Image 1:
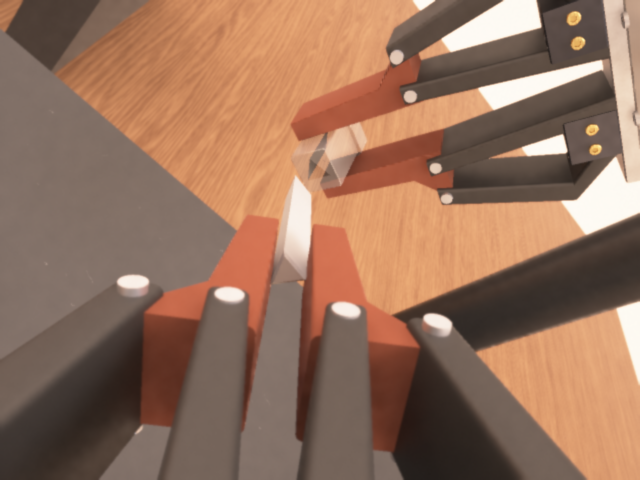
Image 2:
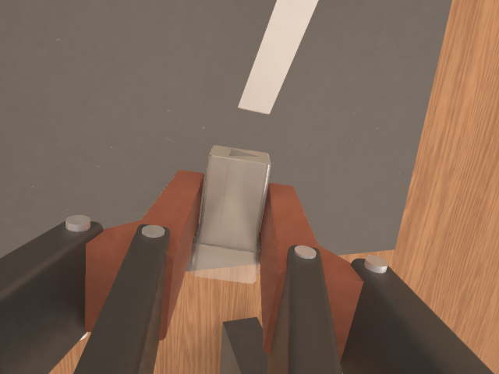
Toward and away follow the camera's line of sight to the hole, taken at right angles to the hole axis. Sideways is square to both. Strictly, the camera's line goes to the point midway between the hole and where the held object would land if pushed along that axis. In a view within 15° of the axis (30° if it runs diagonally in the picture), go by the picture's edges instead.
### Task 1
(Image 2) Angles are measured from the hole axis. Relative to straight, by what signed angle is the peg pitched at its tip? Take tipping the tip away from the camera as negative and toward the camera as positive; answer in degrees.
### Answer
-25°
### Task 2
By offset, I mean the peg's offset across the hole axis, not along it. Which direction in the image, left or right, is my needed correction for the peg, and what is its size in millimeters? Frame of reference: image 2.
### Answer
Left, 1 mm
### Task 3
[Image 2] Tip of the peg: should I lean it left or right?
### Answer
Right.
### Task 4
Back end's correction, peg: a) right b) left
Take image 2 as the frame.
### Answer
b
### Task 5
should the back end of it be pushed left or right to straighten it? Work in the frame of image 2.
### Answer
left
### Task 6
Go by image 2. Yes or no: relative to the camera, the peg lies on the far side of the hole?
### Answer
Yes
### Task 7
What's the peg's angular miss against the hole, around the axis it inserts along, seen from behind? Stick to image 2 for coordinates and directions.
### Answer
15 degrees clockwise
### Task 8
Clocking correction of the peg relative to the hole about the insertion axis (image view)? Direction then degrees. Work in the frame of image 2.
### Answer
CCW 15 deg
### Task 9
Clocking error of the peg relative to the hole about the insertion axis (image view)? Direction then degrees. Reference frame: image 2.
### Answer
CW 15 deg
